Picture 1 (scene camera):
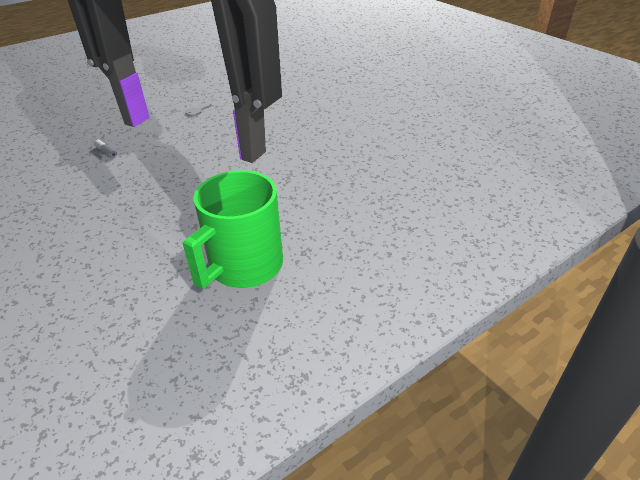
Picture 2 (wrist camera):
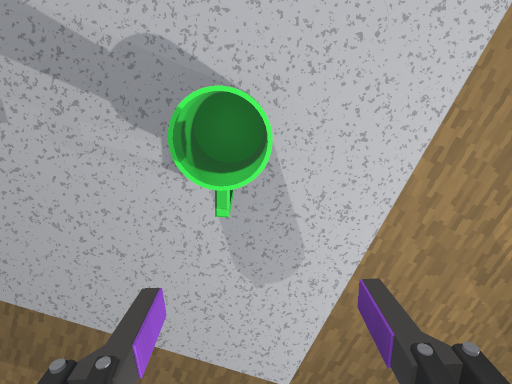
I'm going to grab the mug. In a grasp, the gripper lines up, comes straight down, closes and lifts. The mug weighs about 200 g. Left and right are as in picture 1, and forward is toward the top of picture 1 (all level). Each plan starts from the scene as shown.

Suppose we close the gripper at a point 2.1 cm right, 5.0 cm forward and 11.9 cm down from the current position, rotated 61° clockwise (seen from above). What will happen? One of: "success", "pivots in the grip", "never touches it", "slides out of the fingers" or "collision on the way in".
collision on the way in

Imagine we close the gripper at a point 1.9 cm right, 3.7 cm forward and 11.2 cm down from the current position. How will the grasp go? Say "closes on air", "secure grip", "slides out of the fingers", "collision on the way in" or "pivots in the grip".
collision on the way in

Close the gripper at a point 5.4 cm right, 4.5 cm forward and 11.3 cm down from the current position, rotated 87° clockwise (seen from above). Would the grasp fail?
Yes.

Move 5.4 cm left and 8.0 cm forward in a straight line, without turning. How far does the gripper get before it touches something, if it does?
All the way

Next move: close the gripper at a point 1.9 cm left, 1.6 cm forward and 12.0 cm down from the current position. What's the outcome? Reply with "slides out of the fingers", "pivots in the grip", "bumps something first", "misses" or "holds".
holds

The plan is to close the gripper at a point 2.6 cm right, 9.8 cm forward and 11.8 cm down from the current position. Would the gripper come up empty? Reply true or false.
true

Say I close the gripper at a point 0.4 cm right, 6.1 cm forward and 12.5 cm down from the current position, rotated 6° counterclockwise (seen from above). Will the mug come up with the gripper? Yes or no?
Yes

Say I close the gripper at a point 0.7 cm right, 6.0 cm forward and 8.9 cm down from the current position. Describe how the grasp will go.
The fingers miss it, and close on air.

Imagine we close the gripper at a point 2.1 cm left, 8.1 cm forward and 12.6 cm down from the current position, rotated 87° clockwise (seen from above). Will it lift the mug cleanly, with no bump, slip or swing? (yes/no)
no

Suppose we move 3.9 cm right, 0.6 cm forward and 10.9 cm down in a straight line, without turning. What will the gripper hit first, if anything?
The mug
